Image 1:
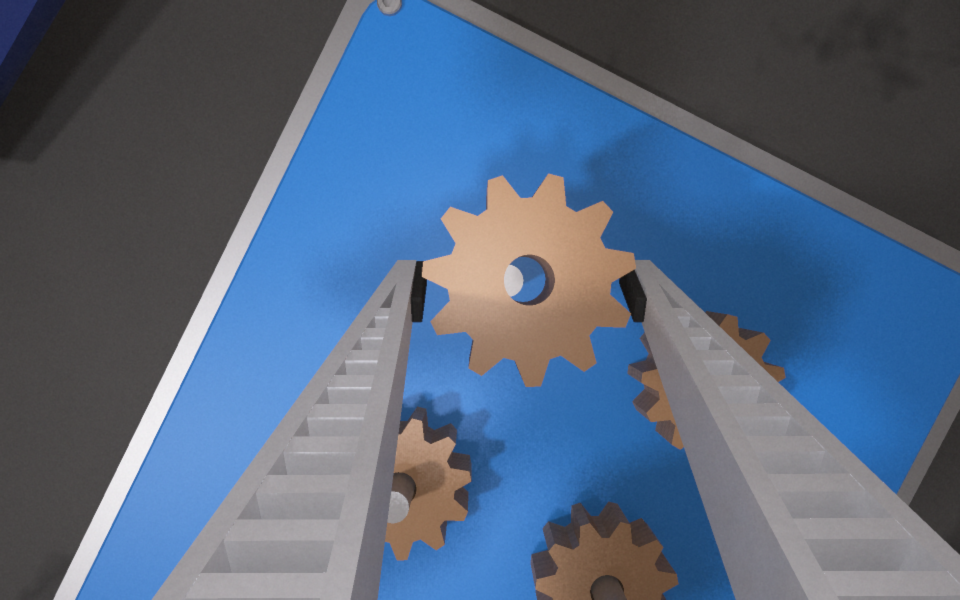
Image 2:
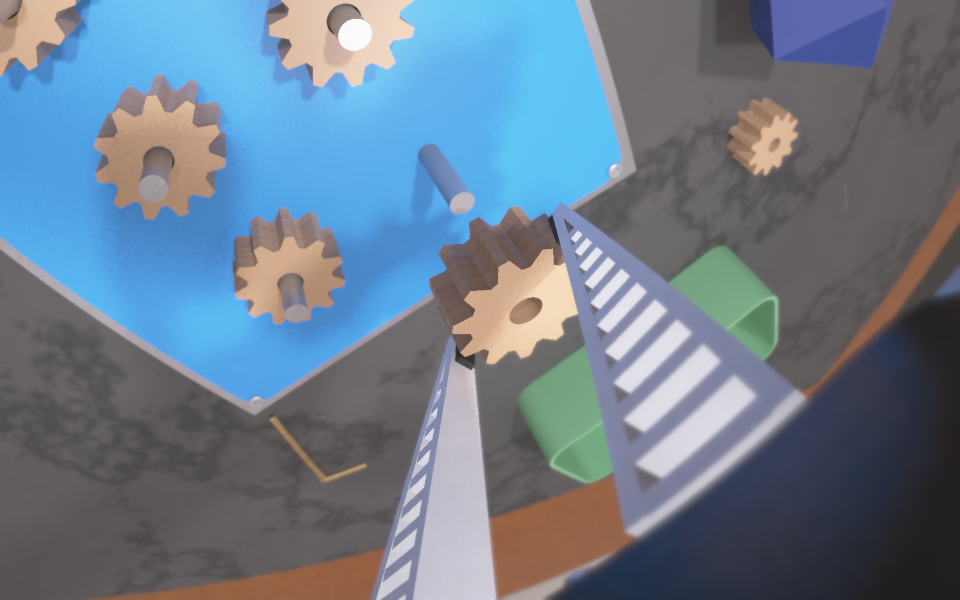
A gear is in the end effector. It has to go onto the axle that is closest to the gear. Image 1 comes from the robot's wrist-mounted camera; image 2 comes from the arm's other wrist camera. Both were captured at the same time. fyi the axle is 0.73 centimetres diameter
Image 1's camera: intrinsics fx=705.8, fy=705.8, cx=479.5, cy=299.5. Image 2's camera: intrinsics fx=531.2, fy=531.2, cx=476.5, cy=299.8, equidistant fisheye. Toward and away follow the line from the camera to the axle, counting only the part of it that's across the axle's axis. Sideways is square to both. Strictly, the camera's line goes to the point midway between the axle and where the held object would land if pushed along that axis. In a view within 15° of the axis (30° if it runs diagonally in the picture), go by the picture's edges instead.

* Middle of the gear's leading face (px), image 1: (522, 279)
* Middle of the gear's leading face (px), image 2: (497, 266)
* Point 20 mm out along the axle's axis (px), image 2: (491, 246)
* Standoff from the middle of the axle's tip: 25.9 mm
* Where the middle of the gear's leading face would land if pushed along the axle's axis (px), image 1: (515, 278)
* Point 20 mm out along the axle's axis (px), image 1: (511, 281)
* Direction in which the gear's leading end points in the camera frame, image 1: [-0.01, -0.04, 1.00]
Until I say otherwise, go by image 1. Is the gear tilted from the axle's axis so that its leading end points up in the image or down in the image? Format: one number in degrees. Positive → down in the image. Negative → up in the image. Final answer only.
0.0
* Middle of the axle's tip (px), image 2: (462, 203)
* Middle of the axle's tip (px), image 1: (507, 280)
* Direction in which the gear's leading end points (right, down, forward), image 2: [-0.38, -0.67, 0.64]
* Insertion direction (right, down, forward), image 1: [-0.01, -0.04, 1.00]
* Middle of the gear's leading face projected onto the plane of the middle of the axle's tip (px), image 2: (459, 208)
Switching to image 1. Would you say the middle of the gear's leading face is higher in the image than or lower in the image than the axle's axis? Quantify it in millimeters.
Higher, 0.5 mm
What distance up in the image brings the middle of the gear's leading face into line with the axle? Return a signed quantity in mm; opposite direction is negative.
-0.5
